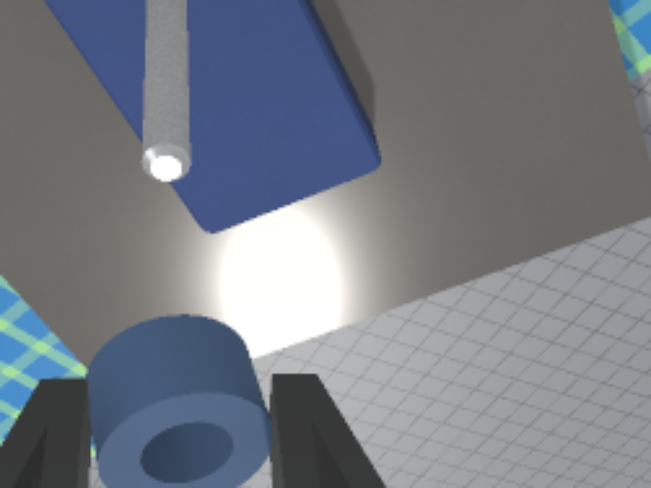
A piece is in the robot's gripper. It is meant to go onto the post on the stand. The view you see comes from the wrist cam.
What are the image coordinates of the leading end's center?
(168, 372)
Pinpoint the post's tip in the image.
(166, 168)
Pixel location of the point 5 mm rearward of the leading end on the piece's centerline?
(177, 411)
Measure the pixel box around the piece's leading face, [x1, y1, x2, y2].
[85, 312, 248, 427]
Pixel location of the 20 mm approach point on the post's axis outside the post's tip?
(165, 271)
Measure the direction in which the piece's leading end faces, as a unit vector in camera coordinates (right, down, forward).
[-0.24, -0.65, 0.73]
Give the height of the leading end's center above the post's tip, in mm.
43.6
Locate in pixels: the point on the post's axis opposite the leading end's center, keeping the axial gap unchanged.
(165, 430)
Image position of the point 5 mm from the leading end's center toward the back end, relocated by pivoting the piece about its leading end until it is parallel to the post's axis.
(168, 413)
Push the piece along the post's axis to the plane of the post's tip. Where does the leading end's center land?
(168, 112)
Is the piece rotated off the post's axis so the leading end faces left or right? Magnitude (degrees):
10 deg left
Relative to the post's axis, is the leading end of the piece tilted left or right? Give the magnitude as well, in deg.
10 deg left
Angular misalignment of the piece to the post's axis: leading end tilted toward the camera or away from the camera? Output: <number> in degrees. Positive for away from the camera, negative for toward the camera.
2
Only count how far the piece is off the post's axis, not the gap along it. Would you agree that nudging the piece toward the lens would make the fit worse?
Yes
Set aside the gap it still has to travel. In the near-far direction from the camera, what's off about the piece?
It's too near the camera.
